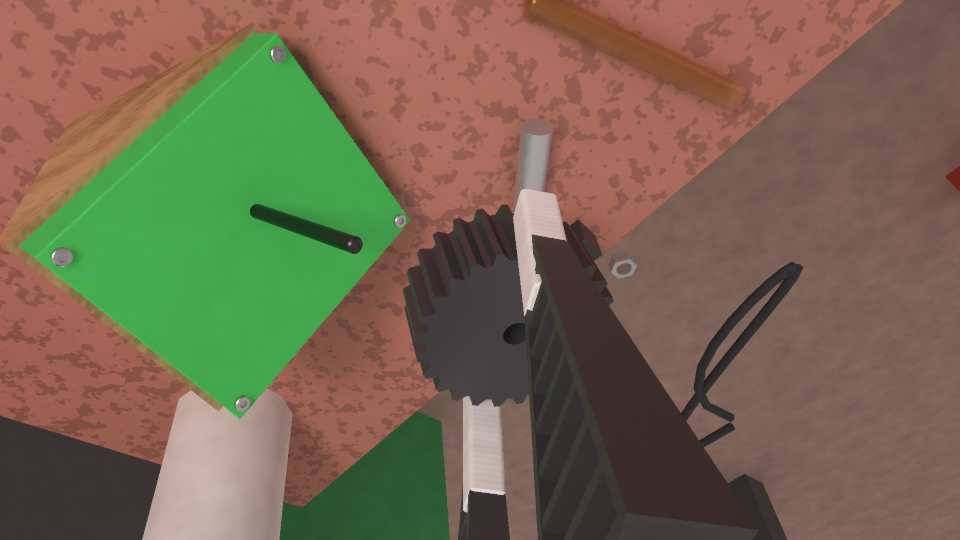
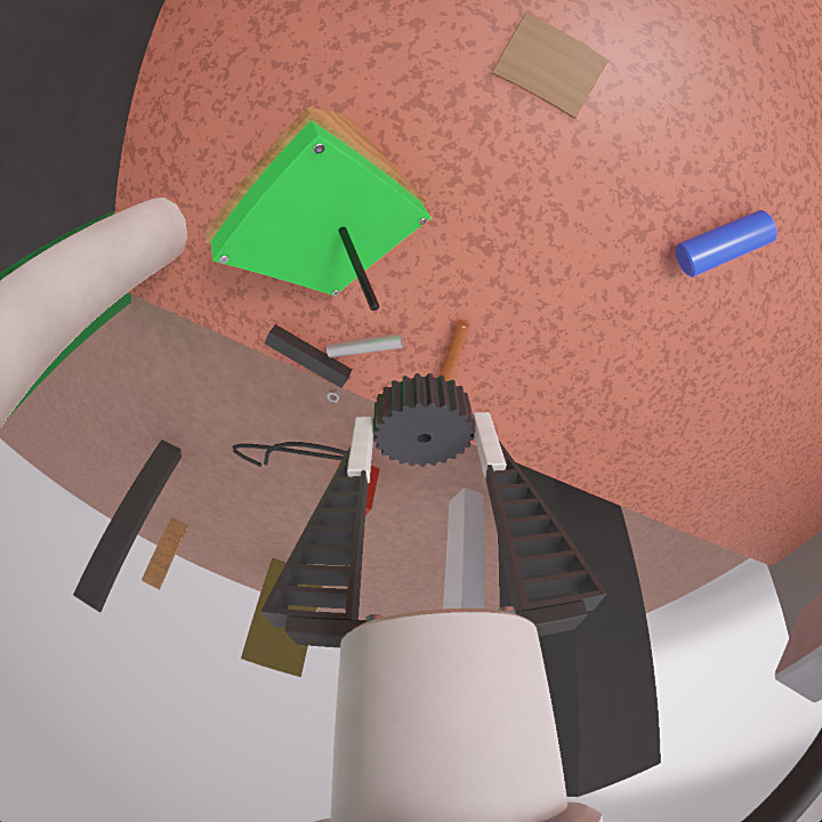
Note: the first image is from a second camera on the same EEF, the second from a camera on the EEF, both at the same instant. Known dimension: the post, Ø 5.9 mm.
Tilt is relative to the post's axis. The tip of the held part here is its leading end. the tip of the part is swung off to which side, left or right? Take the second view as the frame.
right

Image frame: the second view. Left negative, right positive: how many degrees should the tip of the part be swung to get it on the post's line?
-14°

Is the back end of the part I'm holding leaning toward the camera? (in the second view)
Yes.

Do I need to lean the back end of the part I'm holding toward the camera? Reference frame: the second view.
No.

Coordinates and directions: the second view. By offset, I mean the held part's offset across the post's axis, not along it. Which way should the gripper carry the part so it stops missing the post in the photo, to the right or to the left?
It should carry it to the left.
